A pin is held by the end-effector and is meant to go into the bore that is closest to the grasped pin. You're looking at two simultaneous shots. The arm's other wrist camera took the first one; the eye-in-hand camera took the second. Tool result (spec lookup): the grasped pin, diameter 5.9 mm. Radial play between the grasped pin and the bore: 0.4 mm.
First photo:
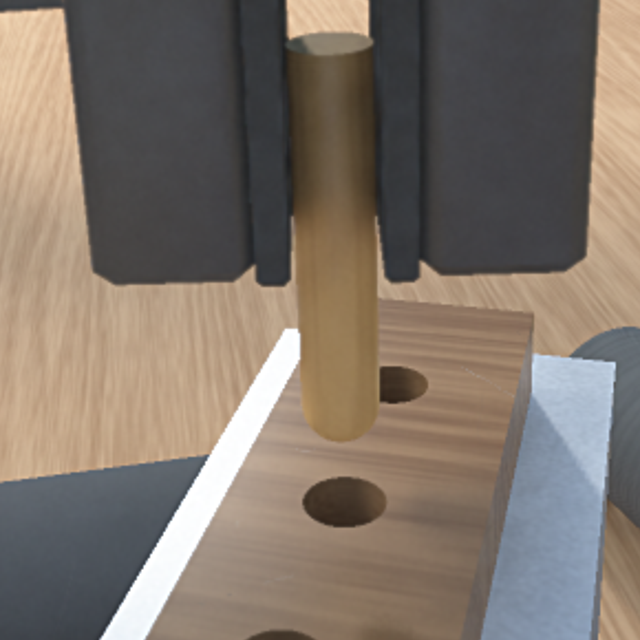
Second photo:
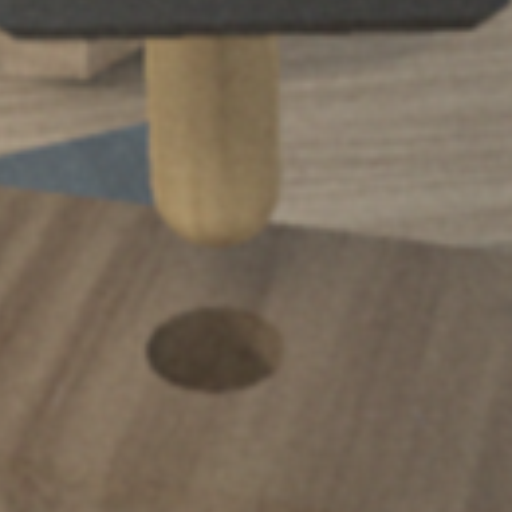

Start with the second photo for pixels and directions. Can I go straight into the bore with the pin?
Yes. It's lined up and straight, so guide it straight in.

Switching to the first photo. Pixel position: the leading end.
(341, 435)

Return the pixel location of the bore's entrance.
(344, 501)

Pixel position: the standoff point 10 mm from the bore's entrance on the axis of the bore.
(341, 390)

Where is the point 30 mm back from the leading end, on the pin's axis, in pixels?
(329, 53)

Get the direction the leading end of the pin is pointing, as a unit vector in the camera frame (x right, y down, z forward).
[0.05, 0.93, 0.37]

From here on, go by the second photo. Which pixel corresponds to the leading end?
(218, 235)

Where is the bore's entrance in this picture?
(215, 348)

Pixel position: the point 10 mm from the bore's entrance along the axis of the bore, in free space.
(208, 164)

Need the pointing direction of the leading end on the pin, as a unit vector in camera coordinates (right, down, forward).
[0.05, 0.93, 0.37]

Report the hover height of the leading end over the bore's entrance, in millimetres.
6.3 mm

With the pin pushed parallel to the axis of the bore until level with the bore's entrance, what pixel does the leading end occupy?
(222, 349)

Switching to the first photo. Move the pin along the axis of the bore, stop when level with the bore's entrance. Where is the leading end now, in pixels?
(343, 504)
